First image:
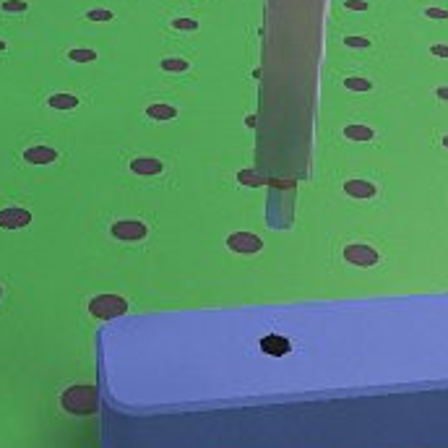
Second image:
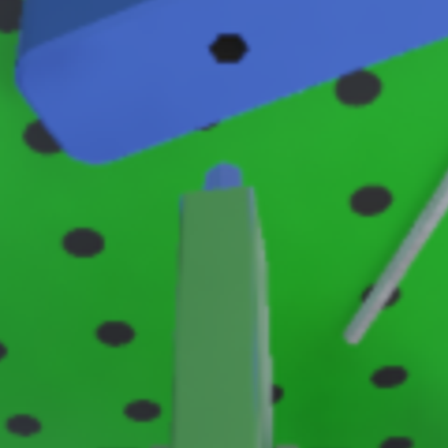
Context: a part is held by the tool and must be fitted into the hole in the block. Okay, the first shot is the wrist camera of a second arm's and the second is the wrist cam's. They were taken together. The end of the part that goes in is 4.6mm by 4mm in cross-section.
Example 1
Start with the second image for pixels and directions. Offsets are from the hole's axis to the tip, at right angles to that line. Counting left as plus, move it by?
-1.7 mm
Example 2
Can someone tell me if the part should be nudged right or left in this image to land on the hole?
It should be nudged right.
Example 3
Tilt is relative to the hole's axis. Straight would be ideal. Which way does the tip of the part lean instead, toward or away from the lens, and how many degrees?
Away from the lens, 6°
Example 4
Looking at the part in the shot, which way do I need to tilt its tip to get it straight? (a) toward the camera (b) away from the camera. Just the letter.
a
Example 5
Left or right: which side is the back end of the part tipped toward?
Left
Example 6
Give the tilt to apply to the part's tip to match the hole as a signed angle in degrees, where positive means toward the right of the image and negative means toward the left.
-2°
